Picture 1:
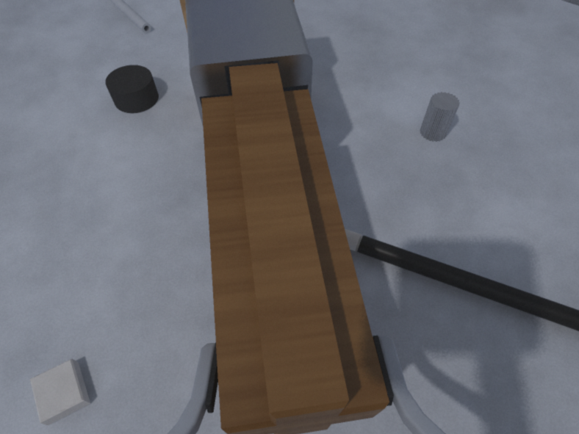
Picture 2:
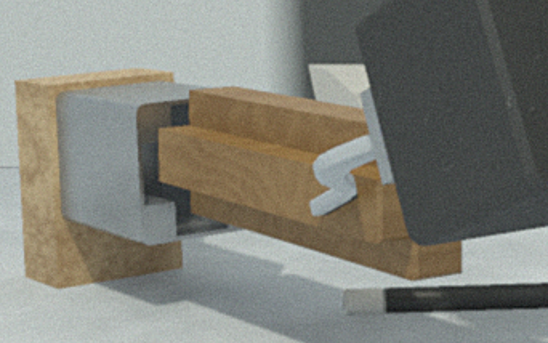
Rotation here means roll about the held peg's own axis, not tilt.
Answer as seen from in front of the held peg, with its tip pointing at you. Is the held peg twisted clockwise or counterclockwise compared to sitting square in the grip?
Counterclockwise

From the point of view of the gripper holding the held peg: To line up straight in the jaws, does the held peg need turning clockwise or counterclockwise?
Counterclockwise
